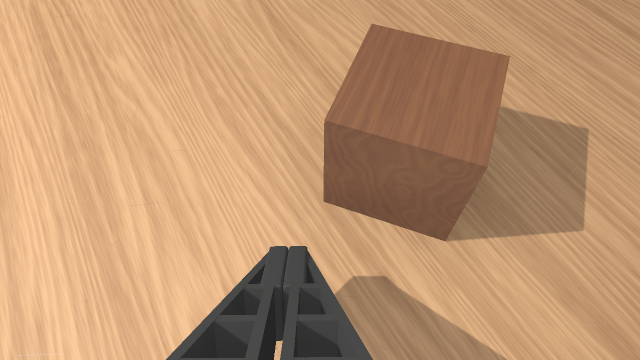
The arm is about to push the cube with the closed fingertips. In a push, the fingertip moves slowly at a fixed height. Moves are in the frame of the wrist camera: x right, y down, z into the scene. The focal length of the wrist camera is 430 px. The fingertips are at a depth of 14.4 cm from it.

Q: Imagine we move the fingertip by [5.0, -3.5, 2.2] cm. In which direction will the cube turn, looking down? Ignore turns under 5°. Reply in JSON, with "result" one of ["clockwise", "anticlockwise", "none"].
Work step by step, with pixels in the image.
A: The push goes from [289, 269] to [421, 168].
In the image, it goes mostly right.
The center of mass is at [409, 134].
The push's line passes below the center of mass.
Pushing right, below the center of mass, turns it counterclockwise.
Answer: {"result": "anticlockwise"}

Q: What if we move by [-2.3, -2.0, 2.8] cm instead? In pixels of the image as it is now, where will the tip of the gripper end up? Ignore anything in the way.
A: [236, 204]

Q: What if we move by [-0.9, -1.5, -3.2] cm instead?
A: [248, 237]

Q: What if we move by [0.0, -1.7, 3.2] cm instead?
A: [294, 212]

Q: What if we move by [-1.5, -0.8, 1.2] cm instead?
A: [250, 242]

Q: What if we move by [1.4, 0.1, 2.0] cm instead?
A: [329, 260]

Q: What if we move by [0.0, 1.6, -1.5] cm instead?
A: [285, 334]
